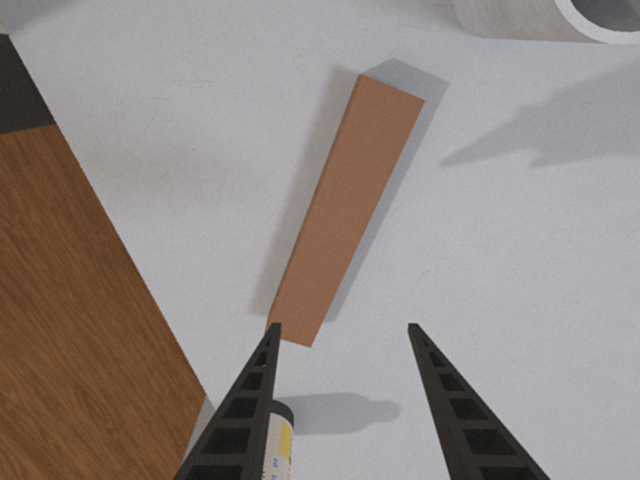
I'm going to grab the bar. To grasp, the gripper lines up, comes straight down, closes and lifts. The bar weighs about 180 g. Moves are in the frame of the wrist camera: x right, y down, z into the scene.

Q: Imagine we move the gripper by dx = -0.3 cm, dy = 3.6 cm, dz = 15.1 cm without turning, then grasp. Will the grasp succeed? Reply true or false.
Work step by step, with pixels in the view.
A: Open fingertips: [298, 324] and [359, 325]
Their height above the table: 0.6 cm
Way in: a finger hits the bar at [291, 339].
Answer: false
